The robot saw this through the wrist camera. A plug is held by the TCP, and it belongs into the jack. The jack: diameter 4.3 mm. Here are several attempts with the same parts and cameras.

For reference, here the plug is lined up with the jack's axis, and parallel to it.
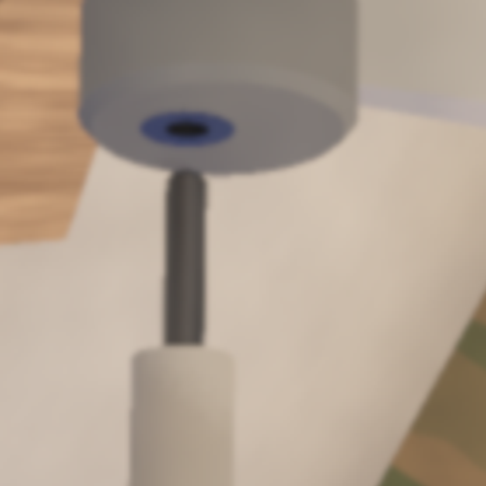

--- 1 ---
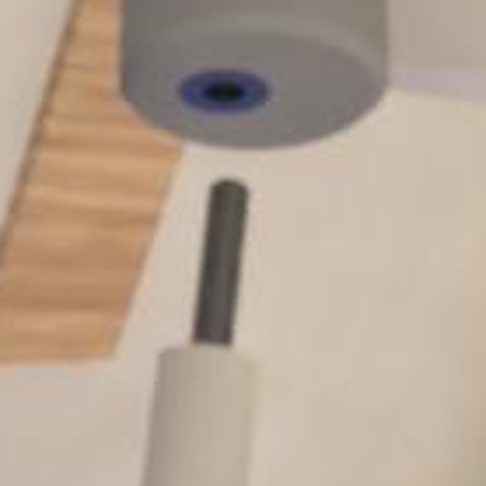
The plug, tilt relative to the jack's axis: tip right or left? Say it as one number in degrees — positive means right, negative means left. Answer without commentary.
5.6
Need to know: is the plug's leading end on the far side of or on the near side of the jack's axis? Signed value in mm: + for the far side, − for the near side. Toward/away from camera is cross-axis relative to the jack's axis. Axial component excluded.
-1
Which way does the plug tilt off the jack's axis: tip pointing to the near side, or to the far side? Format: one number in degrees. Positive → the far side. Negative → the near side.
-1.9
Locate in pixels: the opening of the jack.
(224, 92)
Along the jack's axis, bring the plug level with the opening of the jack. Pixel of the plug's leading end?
(231, 86)

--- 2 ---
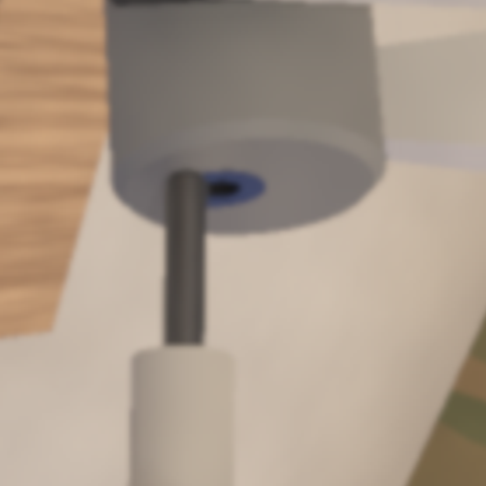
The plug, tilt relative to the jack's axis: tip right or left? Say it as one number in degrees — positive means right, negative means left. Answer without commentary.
3.8
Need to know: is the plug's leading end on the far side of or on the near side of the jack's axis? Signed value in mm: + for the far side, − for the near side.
-5
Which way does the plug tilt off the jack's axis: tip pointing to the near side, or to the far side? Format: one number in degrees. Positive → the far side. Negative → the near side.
-2.8
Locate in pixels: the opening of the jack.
(219, 189)
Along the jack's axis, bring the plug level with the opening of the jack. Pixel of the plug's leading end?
(186, 172)

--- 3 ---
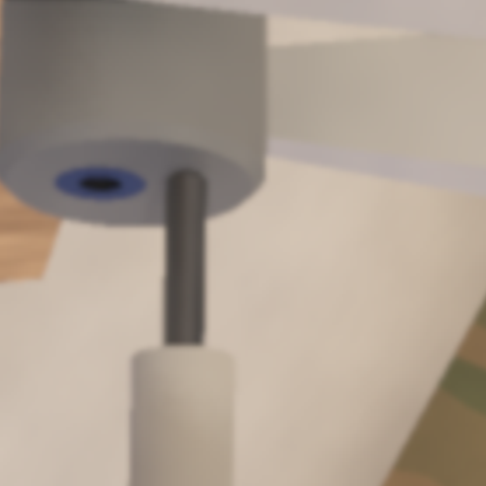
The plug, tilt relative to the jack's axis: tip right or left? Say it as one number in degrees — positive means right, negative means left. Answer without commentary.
0.0
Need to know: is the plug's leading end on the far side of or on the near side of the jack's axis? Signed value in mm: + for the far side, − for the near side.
-6
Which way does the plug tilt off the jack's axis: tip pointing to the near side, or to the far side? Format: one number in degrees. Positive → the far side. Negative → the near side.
-1.1
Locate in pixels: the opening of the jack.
(100, 183)
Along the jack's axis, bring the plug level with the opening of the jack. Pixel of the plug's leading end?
(186, 164)

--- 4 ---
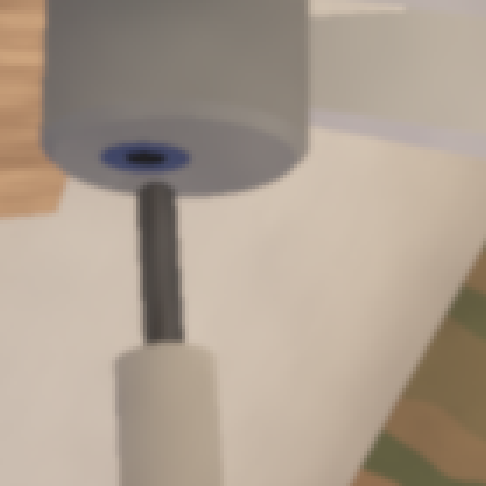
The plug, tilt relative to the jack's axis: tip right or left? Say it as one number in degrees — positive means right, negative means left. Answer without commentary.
-3.9
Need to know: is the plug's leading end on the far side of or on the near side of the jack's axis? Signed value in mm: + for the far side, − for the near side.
-4
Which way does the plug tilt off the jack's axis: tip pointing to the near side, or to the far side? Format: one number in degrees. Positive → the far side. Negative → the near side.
7.6
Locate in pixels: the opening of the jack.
(145, 157)
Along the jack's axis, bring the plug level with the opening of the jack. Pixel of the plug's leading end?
(156, 145)

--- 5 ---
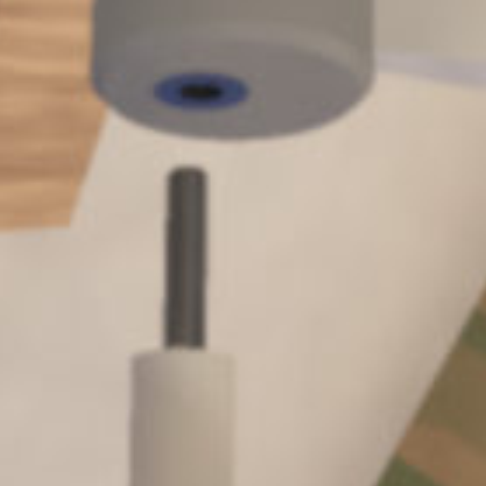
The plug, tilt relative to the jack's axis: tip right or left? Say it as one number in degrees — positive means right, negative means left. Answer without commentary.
0.1
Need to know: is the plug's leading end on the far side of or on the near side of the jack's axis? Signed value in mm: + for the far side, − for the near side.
1
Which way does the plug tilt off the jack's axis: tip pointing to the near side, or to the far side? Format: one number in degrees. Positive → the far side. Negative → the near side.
-3.3
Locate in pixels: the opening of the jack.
(201, 91)
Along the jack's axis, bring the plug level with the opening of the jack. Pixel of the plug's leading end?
(188, 95)

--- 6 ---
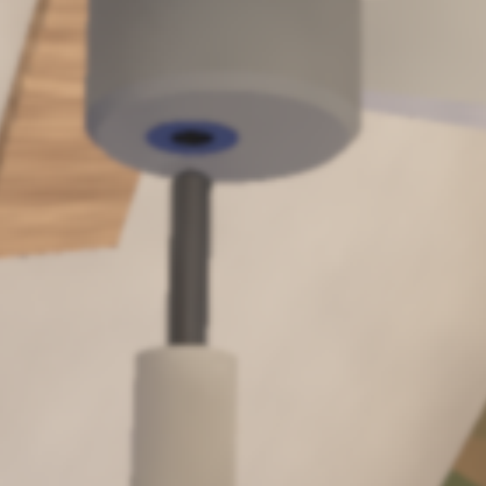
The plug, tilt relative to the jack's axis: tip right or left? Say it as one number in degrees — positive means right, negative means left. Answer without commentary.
0.7
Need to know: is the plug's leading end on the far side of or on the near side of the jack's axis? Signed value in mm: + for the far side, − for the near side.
-1
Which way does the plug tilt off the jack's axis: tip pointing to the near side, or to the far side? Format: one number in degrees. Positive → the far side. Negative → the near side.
0.0
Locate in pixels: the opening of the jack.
(192, 137)
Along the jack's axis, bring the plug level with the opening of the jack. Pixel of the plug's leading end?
(192, 132)
